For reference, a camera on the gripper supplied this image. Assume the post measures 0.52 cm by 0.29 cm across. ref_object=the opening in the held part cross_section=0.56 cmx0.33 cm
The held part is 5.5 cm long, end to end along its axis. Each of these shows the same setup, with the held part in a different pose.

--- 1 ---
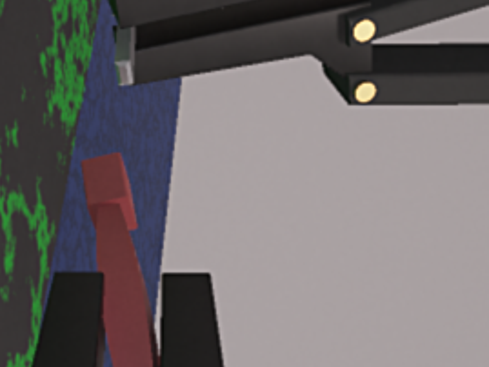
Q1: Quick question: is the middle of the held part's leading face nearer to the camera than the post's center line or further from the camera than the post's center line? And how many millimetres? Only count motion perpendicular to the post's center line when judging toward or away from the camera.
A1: Further, 8.8 mm
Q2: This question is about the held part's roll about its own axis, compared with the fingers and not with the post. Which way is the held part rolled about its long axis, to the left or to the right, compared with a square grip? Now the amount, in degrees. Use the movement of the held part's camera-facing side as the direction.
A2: Left, 10 degrees
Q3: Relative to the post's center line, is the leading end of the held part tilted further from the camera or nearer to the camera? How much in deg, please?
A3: Nearer, 16 degrees
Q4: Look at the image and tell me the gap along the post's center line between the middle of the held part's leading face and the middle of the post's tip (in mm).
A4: 21.7 mm

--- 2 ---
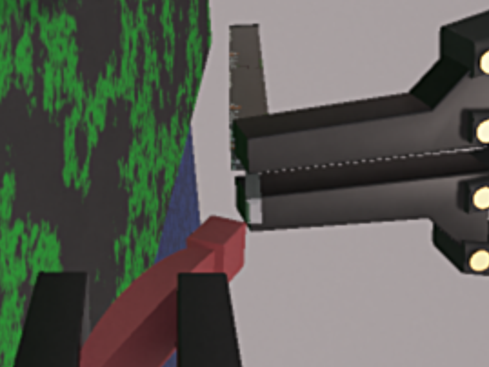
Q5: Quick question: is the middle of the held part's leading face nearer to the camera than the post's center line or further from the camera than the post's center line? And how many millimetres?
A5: Further, 0.8 mm
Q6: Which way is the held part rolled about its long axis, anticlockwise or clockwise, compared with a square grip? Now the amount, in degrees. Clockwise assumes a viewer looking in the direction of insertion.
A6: Clockwise, 1 degree
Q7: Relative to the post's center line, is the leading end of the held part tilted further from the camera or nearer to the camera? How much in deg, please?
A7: Nearer, 2 degrees
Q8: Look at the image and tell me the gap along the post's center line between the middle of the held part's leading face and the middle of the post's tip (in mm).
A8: 11.7 mm
